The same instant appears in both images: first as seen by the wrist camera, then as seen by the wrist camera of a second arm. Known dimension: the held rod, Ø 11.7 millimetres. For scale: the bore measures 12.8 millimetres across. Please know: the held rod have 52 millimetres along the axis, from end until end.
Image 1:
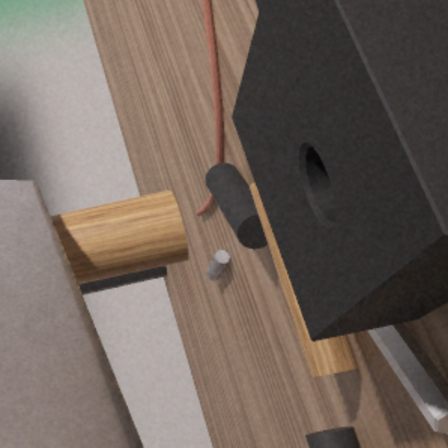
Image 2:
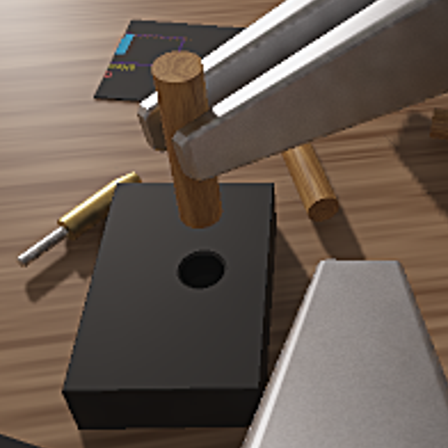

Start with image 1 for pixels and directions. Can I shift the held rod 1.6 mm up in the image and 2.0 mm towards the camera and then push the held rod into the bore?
No. That move goes the wrong way. Shift the held rod 1.6 mm up in the image and 2.0 mm away from the camera. Then push it straight in.
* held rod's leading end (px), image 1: x=178, y=224
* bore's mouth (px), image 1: x=316, y=184
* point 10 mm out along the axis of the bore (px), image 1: x=256, y=197
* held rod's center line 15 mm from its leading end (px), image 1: x=89, y=244
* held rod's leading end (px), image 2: x=201, y=212
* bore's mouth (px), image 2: x=202, y=269
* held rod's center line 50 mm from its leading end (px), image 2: x=178, y=72
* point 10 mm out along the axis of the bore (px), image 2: x=198, y=248
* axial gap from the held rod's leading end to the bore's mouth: 23.9 mm
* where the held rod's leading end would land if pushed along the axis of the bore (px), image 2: x=209, y=265
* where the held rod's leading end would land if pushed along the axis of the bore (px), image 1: x=322, y=193
